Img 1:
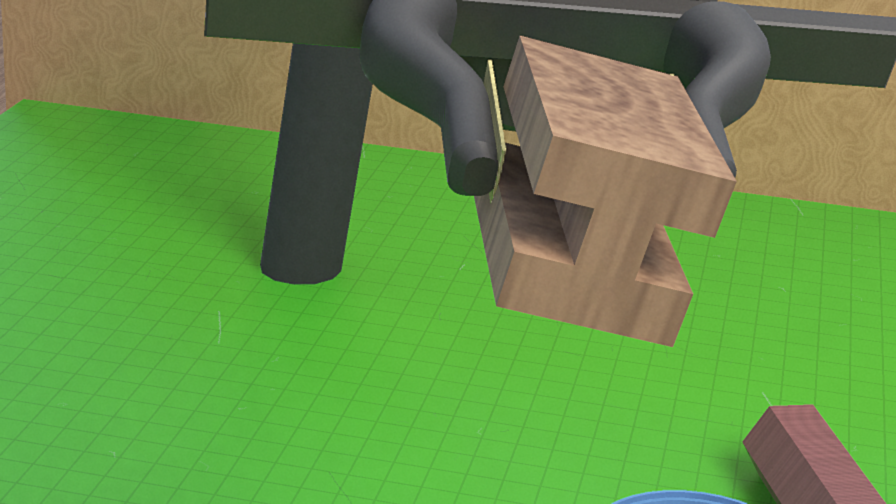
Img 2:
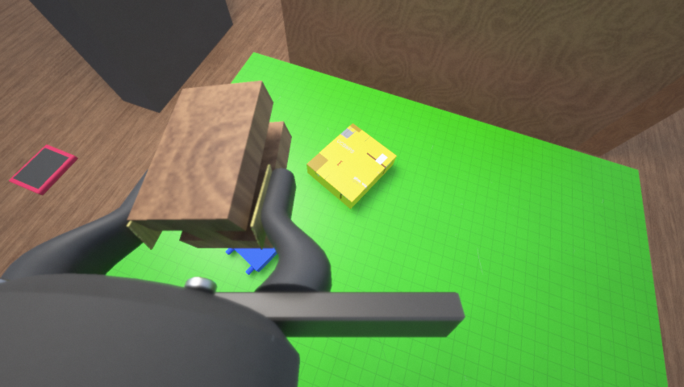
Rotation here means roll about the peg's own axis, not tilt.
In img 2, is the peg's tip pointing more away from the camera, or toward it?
away
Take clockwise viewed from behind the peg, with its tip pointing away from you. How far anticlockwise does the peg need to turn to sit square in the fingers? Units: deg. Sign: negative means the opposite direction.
-9
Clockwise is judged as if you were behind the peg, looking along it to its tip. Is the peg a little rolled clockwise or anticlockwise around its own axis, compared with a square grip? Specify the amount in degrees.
9° anticlockwise
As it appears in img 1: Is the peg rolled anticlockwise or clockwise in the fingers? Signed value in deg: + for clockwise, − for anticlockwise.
9
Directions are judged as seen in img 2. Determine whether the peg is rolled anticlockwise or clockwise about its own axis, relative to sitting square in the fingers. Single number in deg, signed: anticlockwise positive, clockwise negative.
9
